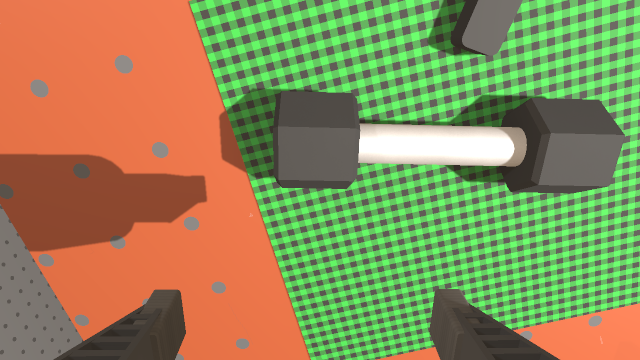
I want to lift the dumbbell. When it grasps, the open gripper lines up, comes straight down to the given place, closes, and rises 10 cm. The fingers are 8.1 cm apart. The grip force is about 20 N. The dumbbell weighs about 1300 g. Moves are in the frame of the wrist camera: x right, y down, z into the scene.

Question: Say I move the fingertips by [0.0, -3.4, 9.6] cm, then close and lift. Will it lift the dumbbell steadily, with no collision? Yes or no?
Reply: No
